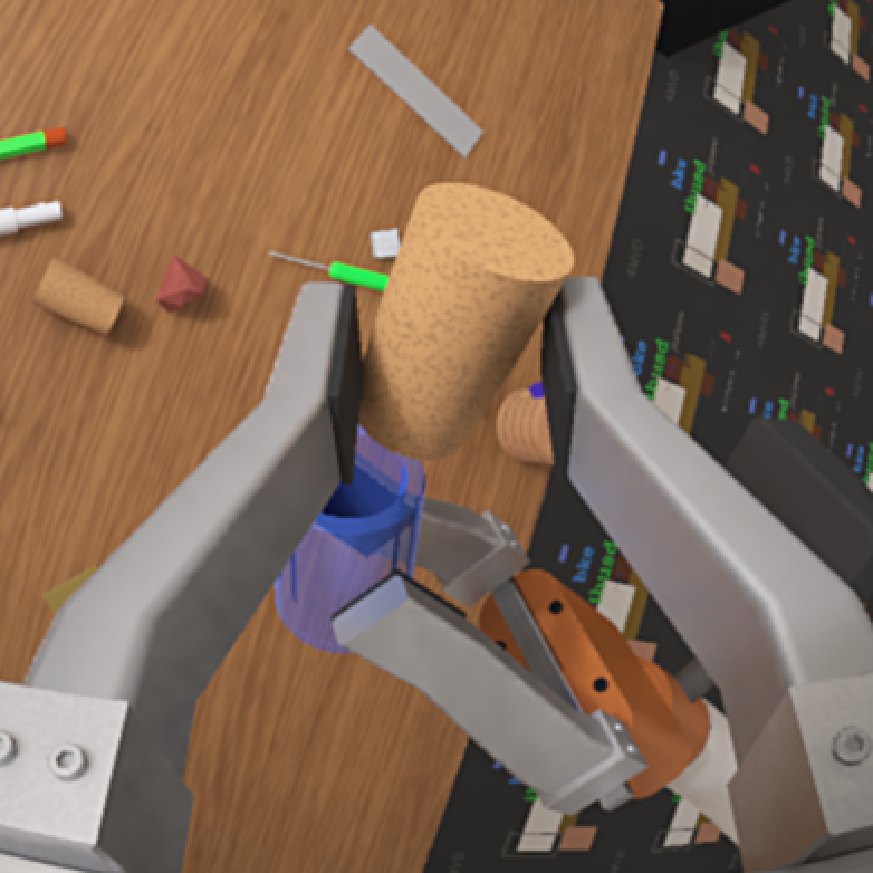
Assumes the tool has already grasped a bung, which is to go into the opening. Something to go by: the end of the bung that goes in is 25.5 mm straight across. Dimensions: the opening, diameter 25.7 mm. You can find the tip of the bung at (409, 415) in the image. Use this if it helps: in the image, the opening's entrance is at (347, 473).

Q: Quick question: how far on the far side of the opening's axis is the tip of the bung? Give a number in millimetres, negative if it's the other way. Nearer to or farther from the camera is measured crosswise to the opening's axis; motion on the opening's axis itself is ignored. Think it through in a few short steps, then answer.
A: Tip at (409, 415), opening at (347, 473)
Gap along the axis ≈ 28.2 mm
Pushed straight in, it lands at (398, 514)
Its miss has a component of 35.7 px nearer to the camera
Scale that way ≈ 3.44 px/mm
Offset = 35.7 / 3.44 = 10.4 mm
=> -10.4
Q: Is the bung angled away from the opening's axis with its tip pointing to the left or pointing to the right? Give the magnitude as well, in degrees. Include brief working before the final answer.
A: Tip at (409, 415)
30 mm back along its center line: (468, 289)
If it were straight, that would be at (425, 281)
The difference has a component of 43.9 px to the right
At about 6.03 px/mm, that's 43.9 / 6.03 = 7.3 mm
Its rear end leans asin(7.3 / 30) = 14° that way, so its tip points to the left
=> 14° left
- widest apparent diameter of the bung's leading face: 119 px
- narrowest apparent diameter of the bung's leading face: 76 px
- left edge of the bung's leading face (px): (352, 399)
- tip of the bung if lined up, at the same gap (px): (353, 374)
